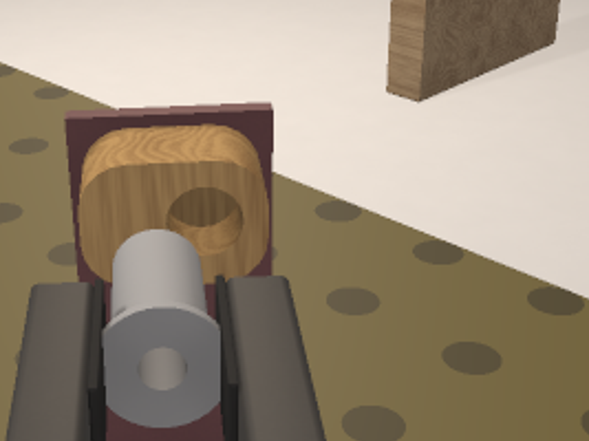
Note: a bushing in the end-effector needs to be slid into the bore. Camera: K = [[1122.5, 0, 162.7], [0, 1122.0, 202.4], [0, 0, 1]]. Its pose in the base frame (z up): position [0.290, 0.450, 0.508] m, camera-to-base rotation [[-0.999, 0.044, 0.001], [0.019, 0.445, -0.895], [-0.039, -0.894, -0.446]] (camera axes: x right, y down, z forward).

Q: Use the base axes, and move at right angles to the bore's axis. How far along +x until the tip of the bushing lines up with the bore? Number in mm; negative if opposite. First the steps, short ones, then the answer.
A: Move right ≈ 10.0 mm, along [-1.00, 0.00, 0.03]
Move to the far side ≈ 7.7 mm, along [-0.03, 0.00, -1.00]
x: 10.0 × -1.0 + 7.7 × -0.03 = -10.2 mm
=> -10.2
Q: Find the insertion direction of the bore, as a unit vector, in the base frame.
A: [0.00, -1.00, 0.00]
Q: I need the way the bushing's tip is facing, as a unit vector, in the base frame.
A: [0.02, -1.00, -0.05]
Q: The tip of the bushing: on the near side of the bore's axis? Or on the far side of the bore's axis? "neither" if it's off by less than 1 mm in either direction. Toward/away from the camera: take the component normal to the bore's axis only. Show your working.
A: Tip at [156, 269], bore at [204, 221]
Gap along the axis ≈ 31.9 mm
Pushed straight in, it lands at [154, 192]
Its miss has a component of 32.8 px to the near side
Scale that way ≈ 4.29 px/mm
Offset = 32.8 / 4.29 = 7.6 mm
=> Near side
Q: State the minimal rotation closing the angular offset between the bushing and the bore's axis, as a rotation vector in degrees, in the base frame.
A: [-3, 0, -1]
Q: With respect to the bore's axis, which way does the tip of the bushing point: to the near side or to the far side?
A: Far side
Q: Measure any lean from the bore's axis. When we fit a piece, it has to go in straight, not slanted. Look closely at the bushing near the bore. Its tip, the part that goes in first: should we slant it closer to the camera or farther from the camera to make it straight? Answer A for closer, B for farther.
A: A
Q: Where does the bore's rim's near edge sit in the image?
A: [202, 187]
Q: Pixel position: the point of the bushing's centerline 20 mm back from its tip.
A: [159, 324]
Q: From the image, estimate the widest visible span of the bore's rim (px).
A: 78 px
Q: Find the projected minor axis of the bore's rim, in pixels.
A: 68 px
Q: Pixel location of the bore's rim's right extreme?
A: [243, 219]
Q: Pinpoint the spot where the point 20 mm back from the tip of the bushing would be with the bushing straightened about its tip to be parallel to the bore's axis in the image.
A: [158, 329]
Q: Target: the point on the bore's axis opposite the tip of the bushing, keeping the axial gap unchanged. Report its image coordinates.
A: [213, 301]
